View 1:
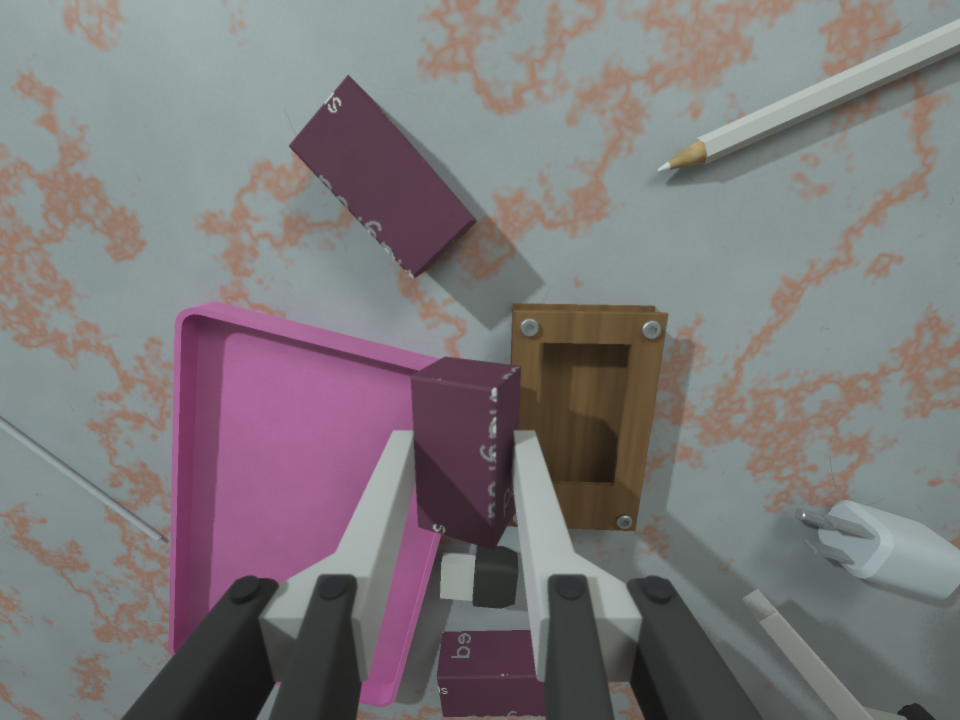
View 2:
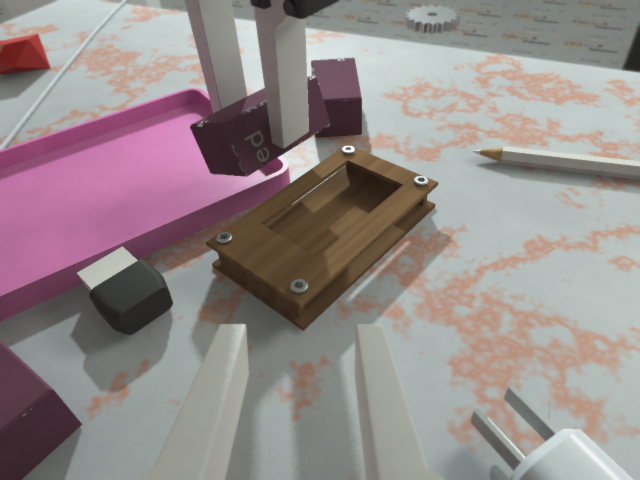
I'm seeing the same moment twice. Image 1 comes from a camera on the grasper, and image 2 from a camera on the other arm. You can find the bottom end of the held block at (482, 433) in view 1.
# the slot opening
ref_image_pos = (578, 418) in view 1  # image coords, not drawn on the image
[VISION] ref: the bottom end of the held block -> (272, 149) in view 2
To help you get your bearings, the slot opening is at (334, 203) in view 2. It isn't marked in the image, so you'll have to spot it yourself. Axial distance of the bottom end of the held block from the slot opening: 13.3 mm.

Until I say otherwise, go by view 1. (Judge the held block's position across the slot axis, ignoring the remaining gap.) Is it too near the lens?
Yes

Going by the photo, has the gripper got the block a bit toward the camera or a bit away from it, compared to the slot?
A bit toward the camera, 6.7 mm.

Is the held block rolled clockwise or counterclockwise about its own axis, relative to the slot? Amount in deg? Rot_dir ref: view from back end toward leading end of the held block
counterclockwise, 1°

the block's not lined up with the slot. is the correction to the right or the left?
to the right

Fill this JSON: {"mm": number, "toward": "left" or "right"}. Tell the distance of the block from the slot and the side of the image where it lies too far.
{"mm": 34.1, "toward": "left"}

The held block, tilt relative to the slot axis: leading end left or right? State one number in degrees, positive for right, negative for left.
+20

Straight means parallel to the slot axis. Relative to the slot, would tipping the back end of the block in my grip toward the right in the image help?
Yes

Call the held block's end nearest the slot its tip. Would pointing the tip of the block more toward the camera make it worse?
No

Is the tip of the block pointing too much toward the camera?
No
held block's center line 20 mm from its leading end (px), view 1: (456, 461)
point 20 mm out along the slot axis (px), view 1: (590, 445)
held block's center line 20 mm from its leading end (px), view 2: (256, 105)
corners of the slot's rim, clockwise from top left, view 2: (260, 223), (347, 160), (403, 184), (317, 257)
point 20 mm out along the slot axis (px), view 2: (332, 163)
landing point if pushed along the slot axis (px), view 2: (275, 174)
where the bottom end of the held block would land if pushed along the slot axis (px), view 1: (483, 415)

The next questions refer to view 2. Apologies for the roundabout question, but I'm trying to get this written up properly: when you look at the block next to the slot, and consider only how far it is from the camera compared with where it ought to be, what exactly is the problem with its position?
It's too far from the camera

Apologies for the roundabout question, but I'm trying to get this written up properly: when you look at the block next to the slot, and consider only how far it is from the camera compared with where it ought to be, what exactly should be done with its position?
Move it closer to the camera
